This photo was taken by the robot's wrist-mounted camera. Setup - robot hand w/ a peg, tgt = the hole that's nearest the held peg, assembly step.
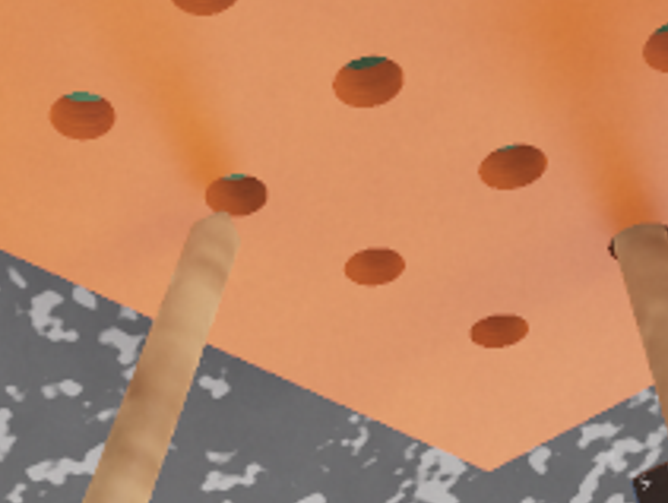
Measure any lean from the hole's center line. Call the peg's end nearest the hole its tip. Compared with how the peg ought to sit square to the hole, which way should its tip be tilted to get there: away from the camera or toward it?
Toward it

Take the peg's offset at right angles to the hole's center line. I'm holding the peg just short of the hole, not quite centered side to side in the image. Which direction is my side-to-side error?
Leftward.

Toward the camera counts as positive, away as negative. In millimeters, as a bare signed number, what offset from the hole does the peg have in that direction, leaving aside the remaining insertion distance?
-1.1

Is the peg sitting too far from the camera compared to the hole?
Yes

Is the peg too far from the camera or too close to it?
Too far from the camera, by 1.1 mm.

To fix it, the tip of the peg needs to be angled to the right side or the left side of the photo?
It needs to be angled to the left side.
